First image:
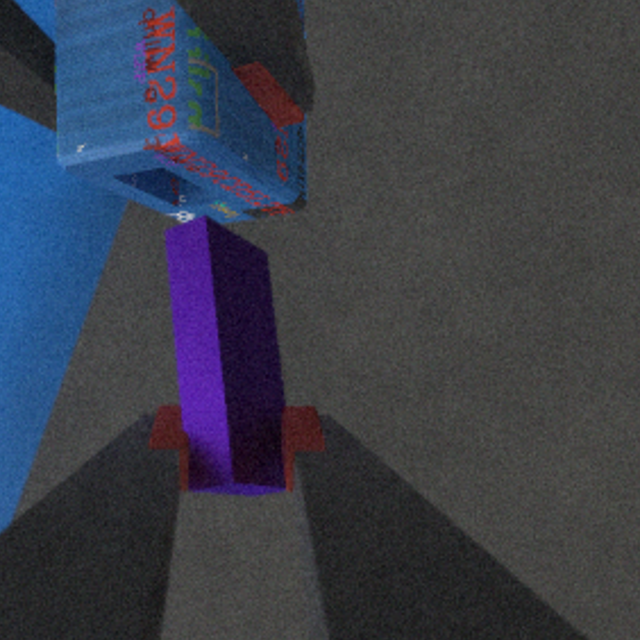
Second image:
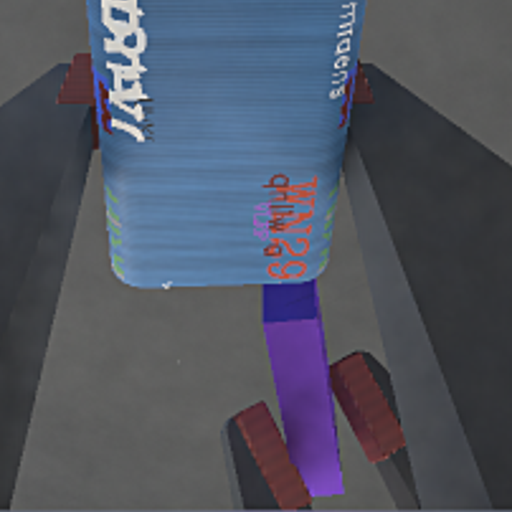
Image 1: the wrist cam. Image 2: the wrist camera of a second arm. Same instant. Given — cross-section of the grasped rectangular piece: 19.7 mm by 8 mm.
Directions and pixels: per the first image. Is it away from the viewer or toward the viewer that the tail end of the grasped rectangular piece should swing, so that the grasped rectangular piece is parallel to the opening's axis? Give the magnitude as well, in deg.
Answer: Away, 12 degrees
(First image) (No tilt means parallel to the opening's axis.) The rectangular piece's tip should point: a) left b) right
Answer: b
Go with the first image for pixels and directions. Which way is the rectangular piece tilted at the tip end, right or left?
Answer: Left
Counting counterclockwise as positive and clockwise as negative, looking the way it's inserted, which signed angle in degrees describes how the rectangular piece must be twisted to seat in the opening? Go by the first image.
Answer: -4°
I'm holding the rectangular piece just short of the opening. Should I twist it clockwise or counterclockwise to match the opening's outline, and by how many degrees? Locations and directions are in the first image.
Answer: Clockwise, 4 degrees.
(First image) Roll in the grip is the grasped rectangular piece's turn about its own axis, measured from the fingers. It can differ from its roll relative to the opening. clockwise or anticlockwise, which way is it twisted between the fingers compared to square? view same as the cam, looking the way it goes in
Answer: anticlockwise
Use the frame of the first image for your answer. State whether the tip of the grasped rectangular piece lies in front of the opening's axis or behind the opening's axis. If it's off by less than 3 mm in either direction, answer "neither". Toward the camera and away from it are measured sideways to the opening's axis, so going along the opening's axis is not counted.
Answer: In front
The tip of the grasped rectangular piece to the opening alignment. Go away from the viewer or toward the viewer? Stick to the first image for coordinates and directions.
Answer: Away
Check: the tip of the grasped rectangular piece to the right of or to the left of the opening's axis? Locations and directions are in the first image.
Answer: Right
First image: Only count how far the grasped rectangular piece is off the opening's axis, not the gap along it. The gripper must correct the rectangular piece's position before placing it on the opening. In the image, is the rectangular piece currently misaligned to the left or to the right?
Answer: To the right
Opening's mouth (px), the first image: (171, 189)
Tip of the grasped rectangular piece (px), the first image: (218, 242)
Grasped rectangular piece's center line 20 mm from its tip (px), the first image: (230, 354)
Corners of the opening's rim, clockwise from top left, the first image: (111, 176), (162, 167), (224, 200), (178, 207)
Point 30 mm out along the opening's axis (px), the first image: (173, 349)
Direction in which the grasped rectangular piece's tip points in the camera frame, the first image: [-0.11, -0.97, 0.21]
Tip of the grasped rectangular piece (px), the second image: (287, 272)
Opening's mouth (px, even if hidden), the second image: (194, 179)
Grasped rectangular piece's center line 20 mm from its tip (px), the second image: (301, 360)
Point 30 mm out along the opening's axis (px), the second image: (194, 301)
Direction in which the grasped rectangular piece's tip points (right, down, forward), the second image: [-0.17, -0.85, -0.51]
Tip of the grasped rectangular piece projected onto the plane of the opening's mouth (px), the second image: (293, 215)
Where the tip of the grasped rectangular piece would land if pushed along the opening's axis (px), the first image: (217, 165)
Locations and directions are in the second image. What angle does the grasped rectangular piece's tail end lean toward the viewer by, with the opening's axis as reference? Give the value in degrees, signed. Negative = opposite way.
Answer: 7
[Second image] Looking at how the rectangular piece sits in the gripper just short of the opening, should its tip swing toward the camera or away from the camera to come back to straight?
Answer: Its tip should swing 7° toward the camera.
